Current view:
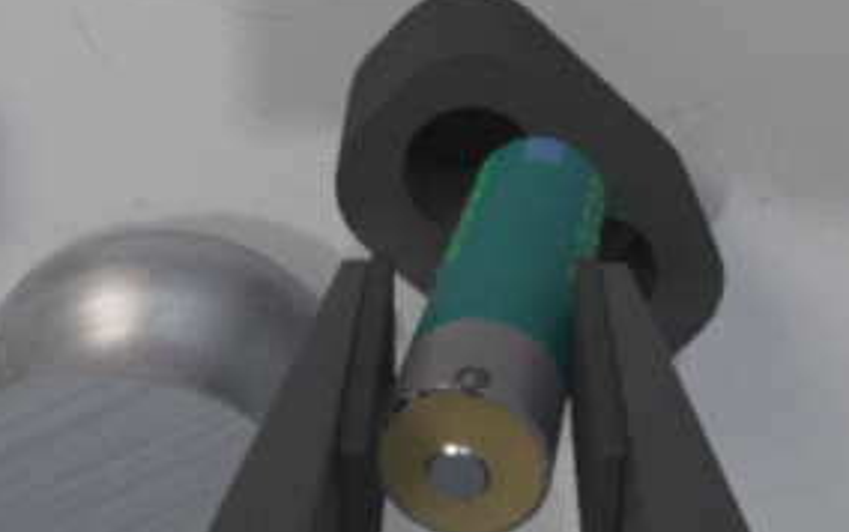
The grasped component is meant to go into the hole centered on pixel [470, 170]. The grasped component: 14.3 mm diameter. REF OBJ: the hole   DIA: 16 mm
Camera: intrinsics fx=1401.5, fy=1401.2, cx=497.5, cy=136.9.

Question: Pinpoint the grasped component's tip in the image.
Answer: (540, 196)

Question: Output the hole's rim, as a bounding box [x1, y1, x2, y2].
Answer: [402, 107, 538, 232]

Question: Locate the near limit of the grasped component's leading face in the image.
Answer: (534, 136)

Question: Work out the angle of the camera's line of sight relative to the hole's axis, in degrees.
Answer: 24 degrees

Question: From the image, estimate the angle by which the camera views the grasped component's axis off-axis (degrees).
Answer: 26 degrees

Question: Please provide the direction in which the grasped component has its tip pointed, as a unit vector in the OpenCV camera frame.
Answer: [0.15, -0.38, 0.91]

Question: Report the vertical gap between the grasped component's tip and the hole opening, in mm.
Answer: 9 mm

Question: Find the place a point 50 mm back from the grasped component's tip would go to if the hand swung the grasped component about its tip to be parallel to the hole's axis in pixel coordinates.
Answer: (583, 468)

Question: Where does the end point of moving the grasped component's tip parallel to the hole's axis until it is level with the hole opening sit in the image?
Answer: (534, 163)

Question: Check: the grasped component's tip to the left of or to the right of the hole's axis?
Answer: right

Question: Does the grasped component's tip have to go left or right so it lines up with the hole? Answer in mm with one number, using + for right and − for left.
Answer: -7

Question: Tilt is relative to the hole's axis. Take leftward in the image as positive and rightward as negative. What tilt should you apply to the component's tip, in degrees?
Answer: 11°

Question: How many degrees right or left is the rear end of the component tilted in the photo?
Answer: 11° left.
